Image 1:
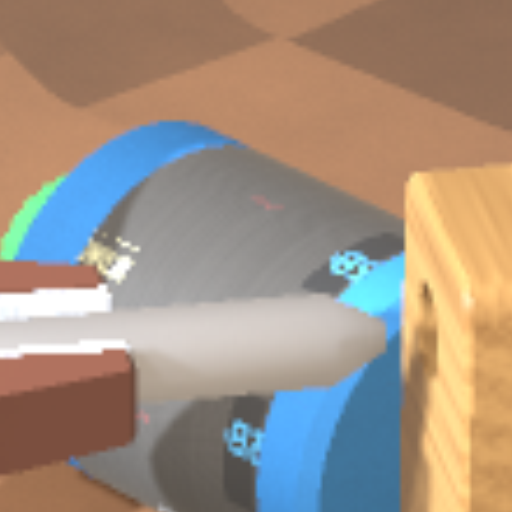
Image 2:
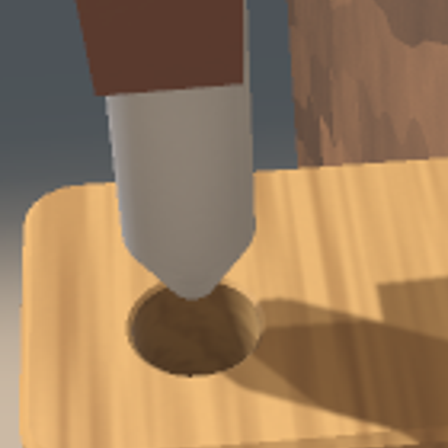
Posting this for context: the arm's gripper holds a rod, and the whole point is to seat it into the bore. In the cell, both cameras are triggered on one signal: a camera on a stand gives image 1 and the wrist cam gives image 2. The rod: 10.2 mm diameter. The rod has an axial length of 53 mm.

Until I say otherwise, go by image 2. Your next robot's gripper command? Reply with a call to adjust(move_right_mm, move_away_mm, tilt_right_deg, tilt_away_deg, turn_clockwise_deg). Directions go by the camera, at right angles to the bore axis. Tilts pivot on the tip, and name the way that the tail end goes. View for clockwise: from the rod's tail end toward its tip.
adjust(0.0, 0.0, 0, 0, 0)
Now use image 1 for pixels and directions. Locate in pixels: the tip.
(384, 335)
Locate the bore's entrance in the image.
(427, 331)
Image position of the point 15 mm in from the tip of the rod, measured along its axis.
(246, 347)
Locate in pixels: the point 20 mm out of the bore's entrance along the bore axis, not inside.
(244, 347)
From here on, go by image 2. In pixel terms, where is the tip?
(193, 283)
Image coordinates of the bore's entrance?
(195, 324)
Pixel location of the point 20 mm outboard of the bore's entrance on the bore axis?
(181, 136)
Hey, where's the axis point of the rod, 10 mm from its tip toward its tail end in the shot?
(185, 189)
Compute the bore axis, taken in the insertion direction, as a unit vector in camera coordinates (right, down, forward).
[0.01, 0.73, 0.68]
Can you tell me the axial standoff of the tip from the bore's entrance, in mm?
5
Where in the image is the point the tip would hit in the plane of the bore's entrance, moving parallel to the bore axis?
(196, 324)
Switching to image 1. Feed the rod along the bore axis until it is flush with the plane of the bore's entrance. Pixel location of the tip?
(427, 331)
